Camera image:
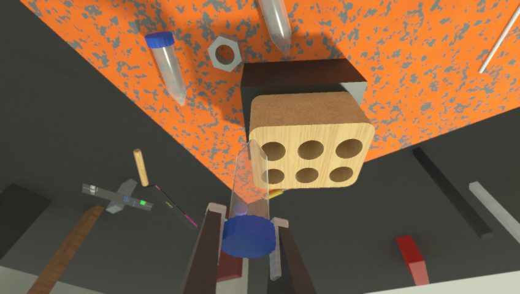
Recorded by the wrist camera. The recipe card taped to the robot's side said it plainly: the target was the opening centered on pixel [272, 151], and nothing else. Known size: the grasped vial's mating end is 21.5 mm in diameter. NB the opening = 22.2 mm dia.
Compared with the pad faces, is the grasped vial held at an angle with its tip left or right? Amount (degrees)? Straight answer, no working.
0°
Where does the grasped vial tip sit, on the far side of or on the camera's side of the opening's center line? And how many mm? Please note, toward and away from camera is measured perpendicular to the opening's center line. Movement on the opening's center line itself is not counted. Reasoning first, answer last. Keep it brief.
Tip at (252, 141), opening at (272, 151)
Gap along the axis ≈ 9.1 mm
Pushed straight in, it lands at (253, 134)
Its miss has a component of 17.4 px towards the camera
Scale that way ≈ 0.94 px/mm
Offset = 17.4 / 0.94 = 18.5 mm
=> 18.5 mm to the camera's side
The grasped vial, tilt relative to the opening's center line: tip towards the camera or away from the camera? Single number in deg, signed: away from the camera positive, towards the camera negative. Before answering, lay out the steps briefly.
If it were straight, the grasped vial would be seen about 39° from end-on
It's seen about 39° from end-on
Its back end leans 39 - 39 = 0°
=> 0
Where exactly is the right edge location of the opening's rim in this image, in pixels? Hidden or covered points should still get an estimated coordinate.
(285, 151)
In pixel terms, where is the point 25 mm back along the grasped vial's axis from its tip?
(251, 165)
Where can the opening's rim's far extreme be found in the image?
(272, 161)
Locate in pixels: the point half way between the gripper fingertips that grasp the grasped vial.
(248, 214)
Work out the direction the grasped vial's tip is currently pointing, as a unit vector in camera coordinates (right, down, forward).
[0.00, -0.66, 0.75]
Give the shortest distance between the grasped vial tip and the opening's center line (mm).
24.5
